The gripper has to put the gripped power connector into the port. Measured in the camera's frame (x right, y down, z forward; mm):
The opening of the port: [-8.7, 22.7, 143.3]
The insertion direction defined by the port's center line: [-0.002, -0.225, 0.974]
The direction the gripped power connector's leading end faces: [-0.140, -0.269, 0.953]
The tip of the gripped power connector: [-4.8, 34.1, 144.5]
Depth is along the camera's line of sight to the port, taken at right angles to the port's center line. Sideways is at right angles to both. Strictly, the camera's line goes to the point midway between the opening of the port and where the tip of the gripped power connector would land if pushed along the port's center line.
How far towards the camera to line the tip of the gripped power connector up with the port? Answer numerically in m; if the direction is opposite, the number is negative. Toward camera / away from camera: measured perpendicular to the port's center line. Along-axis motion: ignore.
0.011
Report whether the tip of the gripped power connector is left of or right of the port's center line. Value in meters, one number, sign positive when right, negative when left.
0.005
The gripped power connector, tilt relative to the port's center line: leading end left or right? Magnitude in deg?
left, 8 degrees
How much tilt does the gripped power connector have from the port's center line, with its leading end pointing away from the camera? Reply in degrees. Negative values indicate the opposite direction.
-2
